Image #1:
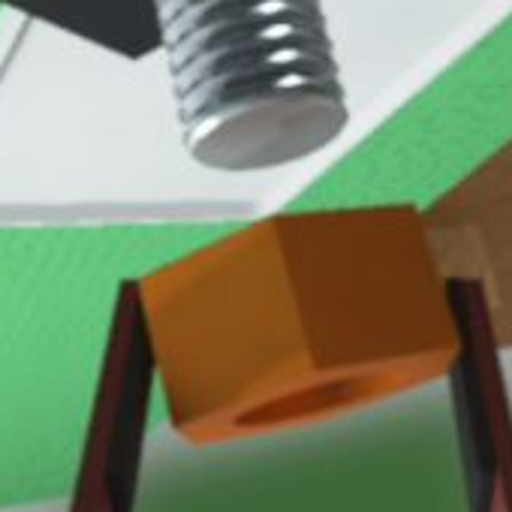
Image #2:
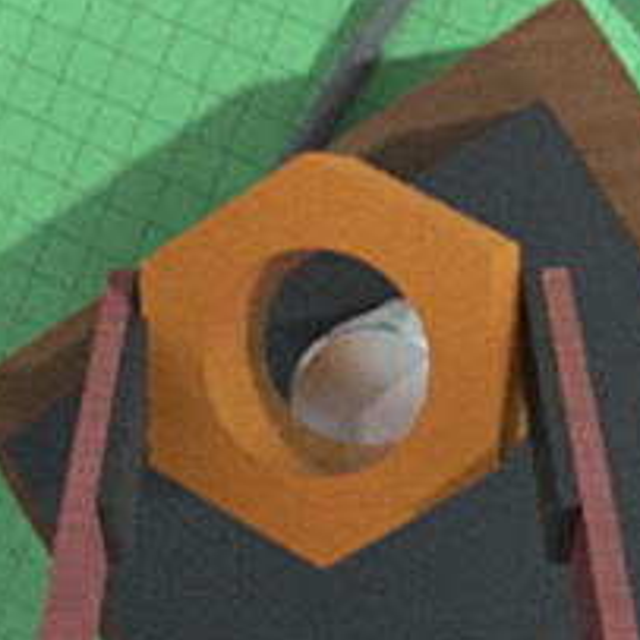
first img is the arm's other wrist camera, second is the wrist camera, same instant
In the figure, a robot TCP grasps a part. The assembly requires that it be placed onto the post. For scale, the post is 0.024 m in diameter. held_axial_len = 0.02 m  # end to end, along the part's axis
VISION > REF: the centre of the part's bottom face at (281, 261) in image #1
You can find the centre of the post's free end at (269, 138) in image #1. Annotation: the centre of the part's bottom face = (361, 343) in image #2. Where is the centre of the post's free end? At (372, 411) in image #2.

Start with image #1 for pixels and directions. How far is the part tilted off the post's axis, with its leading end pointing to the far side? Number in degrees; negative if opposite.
-1
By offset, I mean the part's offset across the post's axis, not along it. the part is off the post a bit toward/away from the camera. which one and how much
away, 11 mm
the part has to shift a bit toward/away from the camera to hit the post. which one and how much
toward, 11 mm
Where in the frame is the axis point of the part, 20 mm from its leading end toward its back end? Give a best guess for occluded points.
(319, 396)
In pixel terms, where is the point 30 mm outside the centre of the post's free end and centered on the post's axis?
(317, 347)
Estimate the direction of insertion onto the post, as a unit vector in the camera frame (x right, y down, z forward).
[-0.22, -0.91, 0.35]
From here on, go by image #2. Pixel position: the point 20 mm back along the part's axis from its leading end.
(314, 363)
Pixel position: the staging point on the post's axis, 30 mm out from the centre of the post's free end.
(319, 456)
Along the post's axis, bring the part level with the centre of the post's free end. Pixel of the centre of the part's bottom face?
(383, 330)
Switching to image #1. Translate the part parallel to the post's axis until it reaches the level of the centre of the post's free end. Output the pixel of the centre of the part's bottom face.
(261, 169)
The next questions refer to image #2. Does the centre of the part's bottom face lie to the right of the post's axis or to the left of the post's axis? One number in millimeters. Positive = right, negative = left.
2
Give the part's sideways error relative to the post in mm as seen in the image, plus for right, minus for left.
+2 mm
